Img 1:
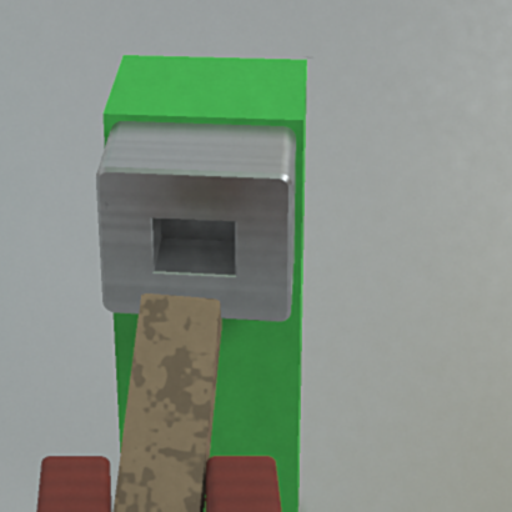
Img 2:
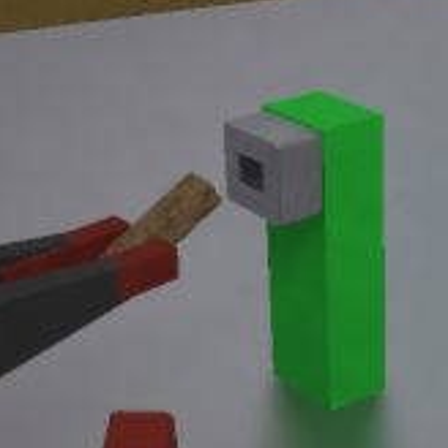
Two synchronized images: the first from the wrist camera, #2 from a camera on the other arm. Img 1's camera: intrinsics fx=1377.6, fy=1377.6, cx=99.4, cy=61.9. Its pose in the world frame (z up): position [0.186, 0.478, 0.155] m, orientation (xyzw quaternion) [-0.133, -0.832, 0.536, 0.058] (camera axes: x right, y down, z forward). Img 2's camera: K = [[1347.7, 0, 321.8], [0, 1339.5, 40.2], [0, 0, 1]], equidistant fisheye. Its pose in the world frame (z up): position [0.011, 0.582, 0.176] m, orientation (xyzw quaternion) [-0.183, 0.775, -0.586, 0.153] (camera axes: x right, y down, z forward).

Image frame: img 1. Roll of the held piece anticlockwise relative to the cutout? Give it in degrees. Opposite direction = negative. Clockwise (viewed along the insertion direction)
-1
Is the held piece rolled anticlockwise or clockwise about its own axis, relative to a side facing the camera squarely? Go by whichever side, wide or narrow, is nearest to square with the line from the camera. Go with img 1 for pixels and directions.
anticlockwise
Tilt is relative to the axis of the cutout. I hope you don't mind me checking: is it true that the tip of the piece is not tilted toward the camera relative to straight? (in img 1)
No
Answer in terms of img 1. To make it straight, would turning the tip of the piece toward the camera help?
No
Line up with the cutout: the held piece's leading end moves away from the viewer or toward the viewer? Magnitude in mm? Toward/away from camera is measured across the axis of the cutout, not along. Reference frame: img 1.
0 mm
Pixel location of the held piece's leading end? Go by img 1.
(182, 306)
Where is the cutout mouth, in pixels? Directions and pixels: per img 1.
(194, 247)
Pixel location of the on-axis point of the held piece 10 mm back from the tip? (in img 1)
(171, 404)
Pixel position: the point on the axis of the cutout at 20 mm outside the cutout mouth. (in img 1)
(172, 365)
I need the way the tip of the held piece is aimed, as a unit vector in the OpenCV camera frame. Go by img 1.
[0.14, -0.83, 0.55]
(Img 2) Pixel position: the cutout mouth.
(250, 173)
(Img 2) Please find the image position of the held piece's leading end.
(207, 185)
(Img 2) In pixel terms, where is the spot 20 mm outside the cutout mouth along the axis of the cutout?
(166, 196)
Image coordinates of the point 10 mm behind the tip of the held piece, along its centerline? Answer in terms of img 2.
(171, 218)
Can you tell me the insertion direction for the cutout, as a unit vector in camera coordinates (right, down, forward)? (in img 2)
[0.80, -0.18, 0.57]
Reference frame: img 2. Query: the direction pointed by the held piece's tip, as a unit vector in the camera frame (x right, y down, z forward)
[0.69, -0.64, 0.34]
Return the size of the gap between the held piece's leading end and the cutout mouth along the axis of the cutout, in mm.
10
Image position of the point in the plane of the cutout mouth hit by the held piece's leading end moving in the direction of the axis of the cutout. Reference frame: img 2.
(250, 173)
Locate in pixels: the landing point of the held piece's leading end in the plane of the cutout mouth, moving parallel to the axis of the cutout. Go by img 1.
(193, 248)
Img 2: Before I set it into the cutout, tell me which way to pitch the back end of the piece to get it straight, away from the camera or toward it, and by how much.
Toward the camera by 15°
